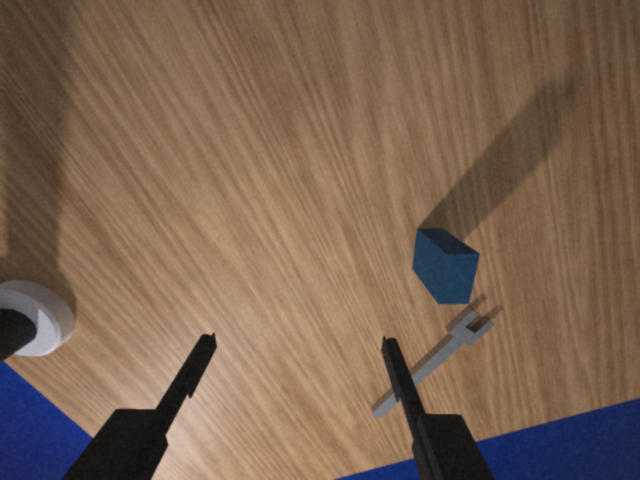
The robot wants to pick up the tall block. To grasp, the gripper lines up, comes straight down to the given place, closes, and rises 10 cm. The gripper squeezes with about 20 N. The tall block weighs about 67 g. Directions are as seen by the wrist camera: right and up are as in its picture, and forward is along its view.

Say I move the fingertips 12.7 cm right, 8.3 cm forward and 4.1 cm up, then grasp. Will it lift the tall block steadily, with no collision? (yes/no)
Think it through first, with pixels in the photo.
Open fingertips: (383, 262) and (491, 265)
Their height above the table: 2.2 cm
Way in: clear.
The fingers overlap it by 4.3 cm from their tips.
Width at the pads: 2.5 cm
Once gripped, the pads press on it head-on.
Weight: about 67 g
Center of mass: (440, 262), 0.6 cm horizontally from the middle of where it's gripped
The pads can hold that.
Answer: yes

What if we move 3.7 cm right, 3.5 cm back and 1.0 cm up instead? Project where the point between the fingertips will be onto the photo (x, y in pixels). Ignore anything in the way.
(368, 349)

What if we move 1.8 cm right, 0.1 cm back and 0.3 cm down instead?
(327, 345)

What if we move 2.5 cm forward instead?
(302, 327)

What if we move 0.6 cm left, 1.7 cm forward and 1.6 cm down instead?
(293, 353)

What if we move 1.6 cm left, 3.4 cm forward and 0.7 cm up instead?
(281, 314)

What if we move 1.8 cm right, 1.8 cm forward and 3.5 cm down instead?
(326, 381)

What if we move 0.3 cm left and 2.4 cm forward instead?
(298, 328)

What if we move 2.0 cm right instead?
(330, 341)
